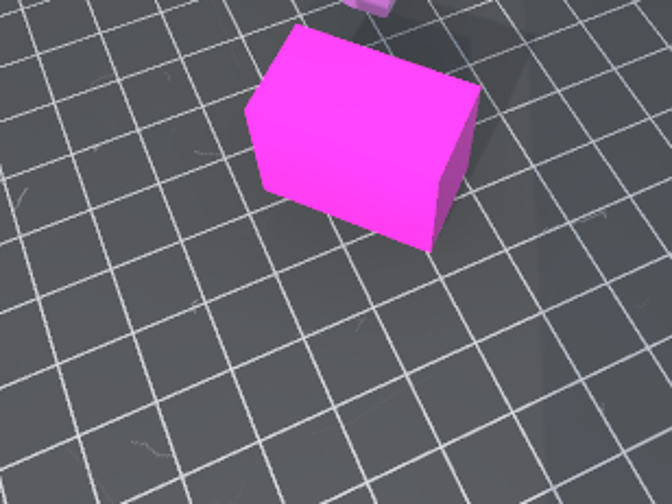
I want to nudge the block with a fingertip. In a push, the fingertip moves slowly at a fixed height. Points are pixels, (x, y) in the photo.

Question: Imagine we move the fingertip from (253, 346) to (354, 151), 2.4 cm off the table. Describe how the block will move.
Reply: It slides along with almost no turn.
